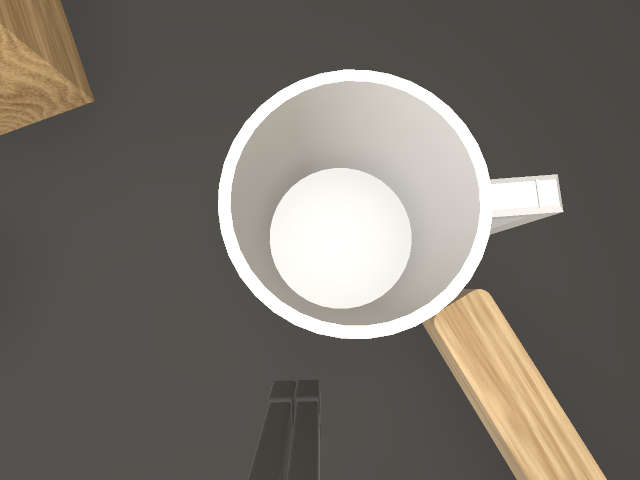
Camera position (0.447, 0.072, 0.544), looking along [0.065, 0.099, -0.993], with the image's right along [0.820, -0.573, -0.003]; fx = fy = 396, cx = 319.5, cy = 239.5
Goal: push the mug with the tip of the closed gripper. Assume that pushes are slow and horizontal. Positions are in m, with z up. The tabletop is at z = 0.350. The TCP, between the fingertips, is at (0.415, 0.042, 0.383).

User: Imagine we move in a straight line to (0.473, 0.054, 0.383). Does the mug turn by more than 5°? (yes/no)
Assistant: yes
